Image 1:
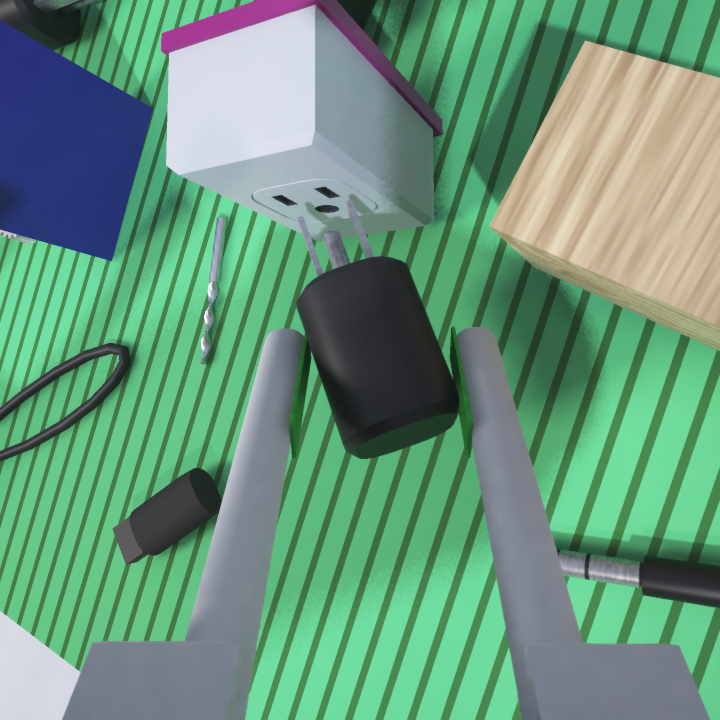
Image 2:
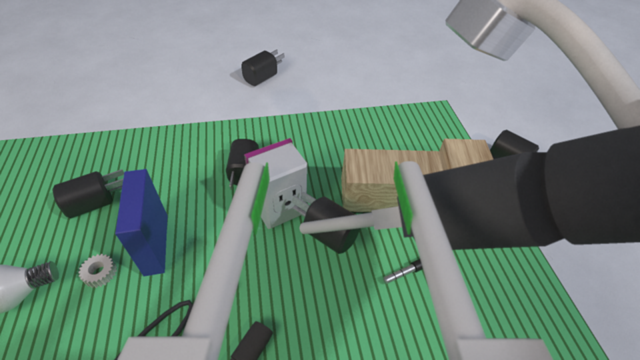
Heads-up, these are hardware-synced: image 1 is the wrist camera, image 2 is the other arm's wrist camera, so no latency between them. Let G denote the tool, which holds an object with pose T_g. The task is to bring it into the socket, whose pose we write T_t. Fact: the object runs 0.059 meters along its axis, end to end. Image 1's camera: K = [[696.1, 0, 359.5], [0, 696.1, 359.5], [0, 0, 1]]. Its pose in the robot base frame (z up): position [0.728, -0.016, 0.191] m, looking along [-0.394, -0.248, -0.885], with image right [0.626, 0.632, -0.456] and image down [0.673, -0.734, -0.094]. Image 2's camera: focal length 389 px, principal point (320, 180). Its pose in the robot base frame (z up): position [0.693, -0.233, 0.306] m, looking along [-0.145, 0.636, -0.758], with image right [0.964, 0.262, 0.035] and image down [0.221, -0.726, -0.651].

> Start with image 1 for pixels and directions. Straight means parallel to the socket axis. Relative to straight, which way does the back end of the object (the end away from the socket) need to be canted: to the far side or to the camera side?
Far side
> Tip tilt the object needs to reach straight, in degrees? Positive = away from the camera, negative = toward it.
-13°
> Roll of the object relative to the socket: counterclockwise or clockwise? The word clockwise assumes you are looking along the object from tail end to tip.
Clockwise
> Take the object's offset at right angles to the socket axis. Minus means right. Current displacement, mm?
-3.1 mm
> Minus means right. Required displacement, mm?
3.1 mm
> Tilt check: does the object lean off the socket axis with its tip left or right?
Left
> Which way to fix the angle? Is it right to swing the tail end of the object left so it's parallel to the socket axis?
Yes
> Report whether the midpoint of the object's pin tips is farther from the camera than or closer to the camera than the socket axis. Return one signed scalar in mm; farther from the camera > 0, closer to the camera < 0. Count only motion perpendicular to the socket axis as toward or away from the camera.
-3.2
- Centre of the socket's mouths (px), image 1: (316, 202)
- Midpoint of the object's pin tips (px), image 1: (328, 223)
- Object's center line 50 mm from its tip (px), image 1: (393, 403)
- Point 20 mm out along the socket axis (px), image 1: (315, 277)
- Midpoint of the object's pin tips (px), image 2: (295, 201)
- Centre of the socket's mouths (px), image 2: (287, 199)
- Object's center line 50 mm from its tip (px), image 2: (343, 231)
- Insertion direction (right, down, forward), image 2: [-0.50, -0.67, 0.55]
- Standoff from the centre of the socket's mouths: 6.7 mm
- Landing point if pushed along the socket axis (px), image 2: (292, 196)
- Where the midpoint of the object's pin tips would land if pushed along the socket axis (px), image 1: (328, 198)
